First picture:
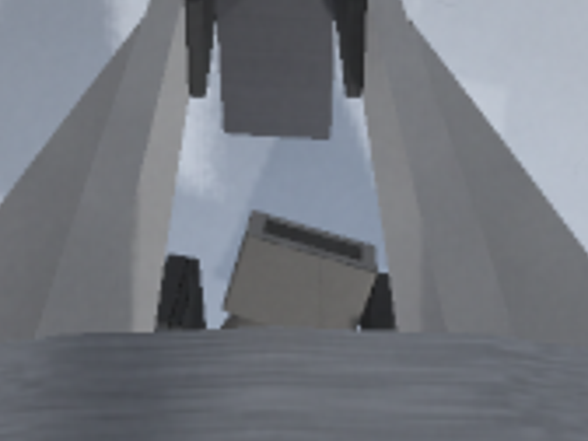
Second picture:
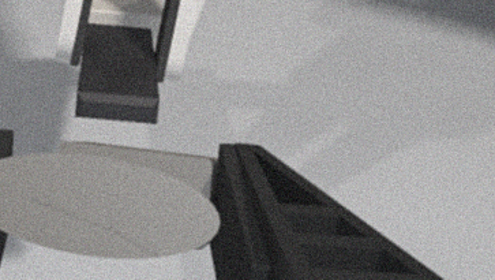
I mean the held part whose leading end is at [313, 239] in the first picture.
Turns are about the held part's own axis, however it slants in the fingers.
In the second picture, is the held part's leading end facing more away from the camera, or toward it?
Away
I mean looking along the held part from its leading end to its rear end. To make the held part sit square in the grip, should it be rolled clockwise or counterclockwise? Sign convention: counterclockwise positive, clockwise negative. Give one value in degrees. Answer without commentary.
-3
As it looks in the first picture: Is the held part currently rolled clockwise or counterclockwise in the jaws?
Counterclockwise
